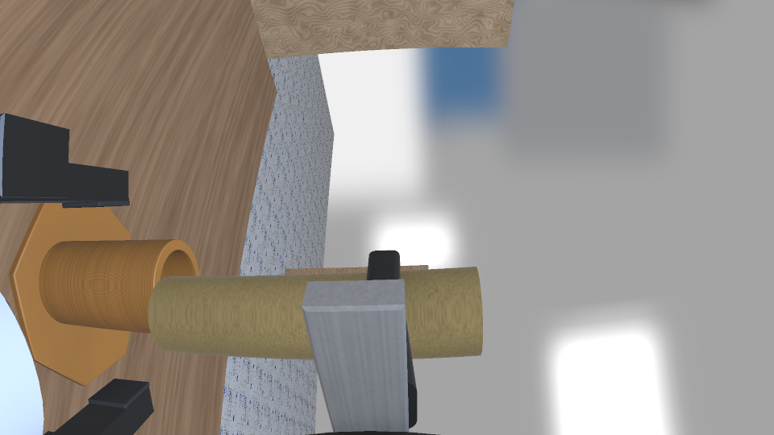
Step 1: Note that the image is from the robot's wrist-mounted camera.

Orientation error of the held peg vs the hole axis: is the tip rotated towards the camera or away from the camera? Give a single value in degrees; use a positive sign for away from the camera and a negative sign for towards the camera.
+4

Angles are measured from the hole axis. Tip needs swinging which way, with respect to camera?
Toward the camera.

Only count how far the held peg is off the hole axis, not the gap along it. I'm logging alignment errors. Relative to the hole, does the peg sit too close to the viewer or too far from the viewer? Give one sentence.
It sits too close to the viewer.

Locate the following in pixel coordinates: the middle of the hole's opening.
[179, 287]

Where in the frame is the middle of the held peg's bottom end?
[170, 314]

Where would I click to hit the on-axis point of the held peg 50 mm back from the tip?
[282, 317]

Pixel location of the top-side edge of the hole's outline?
[180, 250]

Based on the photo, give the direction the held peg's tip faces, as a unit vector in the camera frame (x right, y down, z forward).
[-0.99, 0.06, 0.12]

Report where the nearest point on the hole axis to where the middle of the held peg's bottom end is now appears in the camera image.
[185, 287]

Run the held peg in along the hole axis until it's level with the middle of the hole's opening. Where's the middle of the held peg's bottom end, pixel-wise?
[164, 313]
